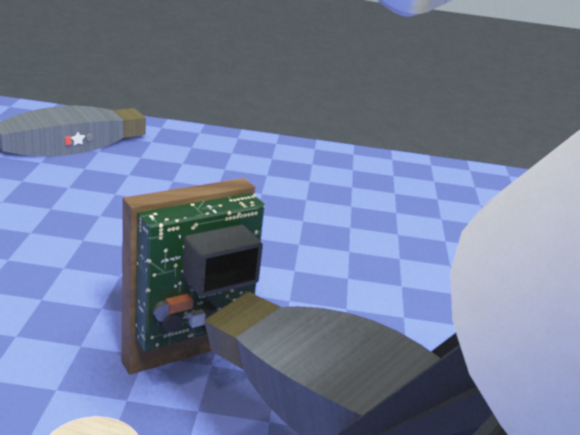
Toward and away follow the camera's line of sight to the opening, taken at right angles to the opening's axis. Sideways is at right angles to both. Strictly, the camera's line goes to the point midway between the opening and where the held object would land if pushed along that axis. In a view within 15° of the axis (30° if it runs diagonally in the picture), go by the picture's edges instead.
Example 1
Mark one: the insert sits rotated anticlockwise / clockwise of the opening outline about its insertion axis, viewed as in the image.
anticlockwise

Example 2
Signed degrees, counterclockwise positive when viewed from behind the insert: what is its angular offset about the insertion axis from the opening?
+11

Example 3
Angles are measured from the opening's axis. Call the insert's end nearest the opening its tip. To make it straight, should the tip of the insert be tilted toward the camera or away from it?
The tip should be tilted 2° toward the camera.

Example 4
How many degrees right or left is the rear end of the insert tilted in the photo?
15° right.

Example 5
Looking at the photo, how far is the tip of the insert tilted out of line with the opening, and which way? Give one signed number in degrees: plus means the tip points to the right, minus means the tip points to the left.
-15°

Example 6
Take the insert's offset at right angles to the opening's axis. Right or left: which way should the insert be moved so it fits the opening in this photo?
right
